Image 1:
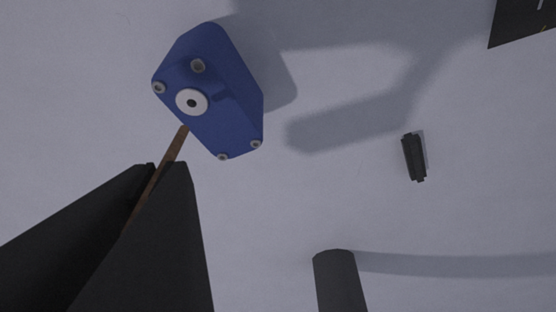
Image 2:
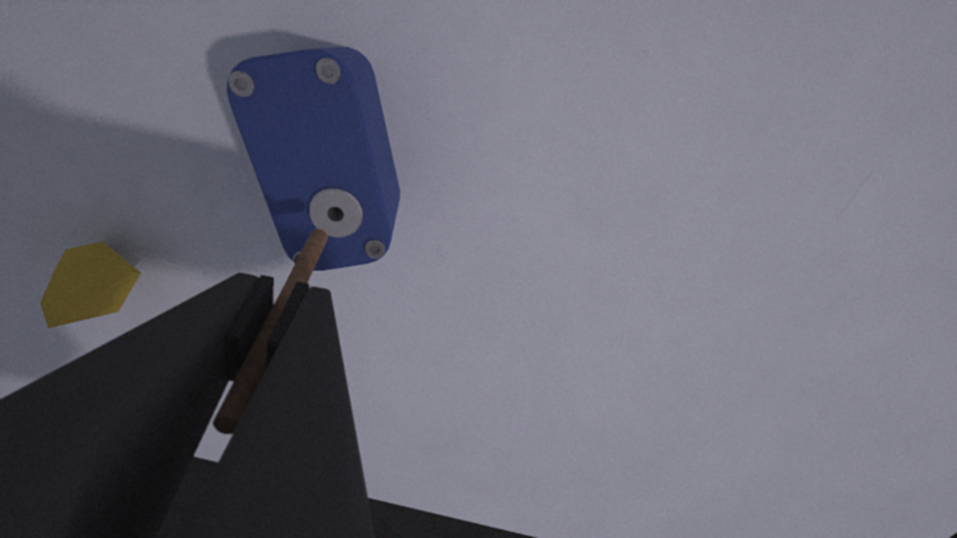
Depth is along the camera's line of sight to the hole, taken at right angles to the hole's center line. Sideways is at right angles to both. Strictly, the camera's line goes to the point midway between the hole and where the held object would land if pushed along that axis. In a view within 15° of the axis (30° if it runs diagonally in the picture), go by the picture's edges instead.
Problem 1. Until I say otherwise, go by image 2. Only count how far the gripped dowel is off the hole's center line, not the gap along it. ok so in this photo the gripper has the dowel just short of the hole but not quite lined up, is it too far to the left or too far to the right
too far to the left
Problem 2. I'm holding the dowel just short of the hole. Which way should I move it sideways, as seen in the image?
Right.
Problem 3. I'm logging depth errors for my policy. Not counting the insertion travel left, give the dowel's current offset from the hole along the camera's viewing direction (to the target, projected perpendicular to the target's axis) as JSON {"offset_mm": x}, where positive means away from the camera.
{"offset_mm": -0.7}
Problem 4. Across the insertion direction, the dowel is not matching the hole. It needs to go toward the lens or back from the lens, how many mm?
Back from the lens, 0.7 mm.
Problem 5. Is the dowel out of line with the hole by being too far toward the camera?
Yes
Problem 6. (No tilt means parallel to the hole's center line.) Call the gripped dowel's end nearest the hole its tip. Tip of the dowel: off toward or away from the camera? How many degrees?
Toward, 8.6°
